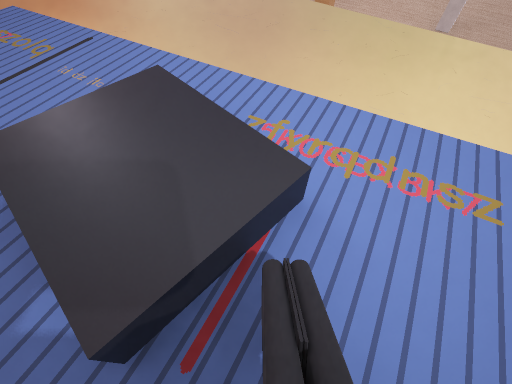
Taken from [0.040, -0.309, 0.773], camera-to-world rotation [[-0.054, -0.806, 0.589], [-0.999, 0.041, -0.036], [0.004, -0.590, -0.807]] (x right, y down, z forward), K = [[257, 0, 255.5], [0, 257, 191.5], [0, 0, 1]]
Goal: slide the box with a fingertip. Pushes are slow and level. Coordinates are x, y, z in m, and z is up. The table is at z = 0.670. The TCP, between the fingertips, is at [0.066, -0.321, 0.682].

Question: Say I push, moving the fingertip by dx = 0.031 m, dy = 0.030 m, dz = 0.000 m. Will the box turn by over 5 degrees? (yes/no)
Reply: no

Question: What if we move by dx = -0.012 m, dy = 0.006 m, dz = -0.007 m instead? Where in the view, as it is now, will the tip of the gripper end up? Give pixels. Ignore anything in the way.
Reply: [268, 328]

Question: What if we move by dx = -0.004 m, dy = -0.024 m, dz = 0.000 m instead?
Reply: [357, 294]

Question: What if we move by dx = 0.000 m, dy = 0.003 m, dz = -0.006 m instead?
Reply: [276, 290]
